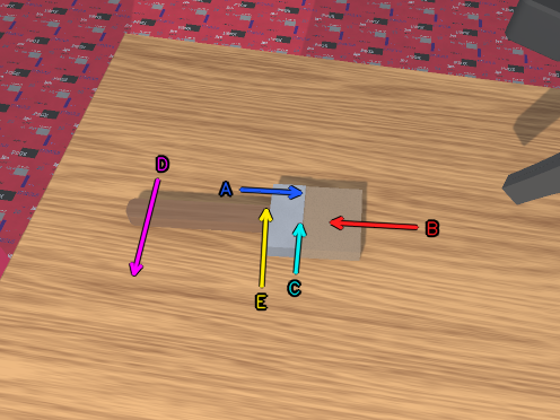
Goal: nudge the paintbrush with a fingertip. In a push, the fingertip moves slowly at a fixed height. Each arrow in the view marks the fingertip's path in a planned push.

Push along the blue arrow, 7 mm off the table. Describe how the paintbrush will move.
It slides, and turns clockwise by about 20° (seen from above).
